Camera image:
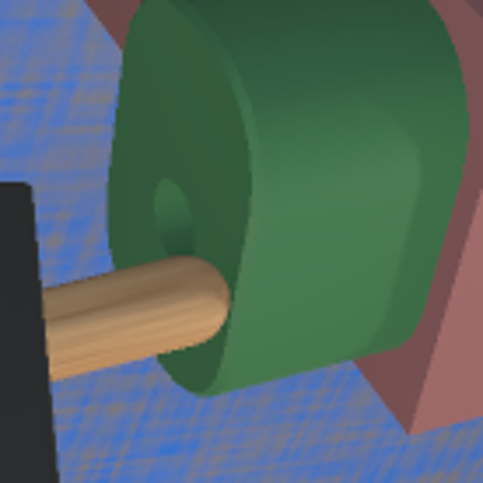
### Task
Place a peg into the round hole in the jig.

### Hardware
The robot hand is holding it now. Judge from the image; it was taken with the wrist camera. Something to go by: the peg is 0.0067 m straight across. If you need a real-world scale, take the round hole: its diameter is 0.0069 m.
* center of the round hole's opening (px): [174, 222]
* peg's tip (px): [223, 290]
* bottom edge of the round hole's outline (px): [184, 266]
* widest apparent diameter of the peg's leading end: 41 px
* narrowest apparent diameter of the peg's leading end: 17 px
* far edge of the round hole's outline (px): [157, 227]
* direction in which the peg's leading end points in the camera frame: [0.94, -0.24, 0.23]
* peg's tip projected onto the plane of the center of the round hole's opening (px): [225, 290]
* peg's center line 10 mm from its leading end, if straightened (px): [100, 321]

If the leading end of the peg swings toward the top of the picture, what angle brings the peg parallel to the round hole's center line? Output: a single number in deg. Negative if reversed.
0

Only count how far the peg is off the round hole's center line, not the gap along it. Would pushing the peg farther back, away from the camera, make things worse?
No

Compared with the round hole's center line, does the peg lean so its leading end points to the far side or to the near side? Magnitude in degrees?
0 degrees
